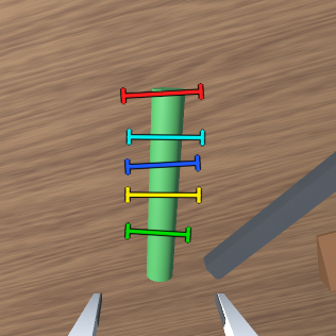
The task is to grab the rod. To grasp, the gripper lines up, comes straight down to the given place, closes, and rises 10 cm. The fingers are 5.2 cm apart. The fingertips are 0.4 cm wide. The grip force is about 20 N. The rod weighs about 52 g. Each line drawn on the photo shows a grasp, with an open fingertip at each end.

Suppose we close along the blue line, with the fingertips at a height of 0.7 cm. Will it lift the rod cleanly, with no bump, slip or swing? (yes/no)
yes
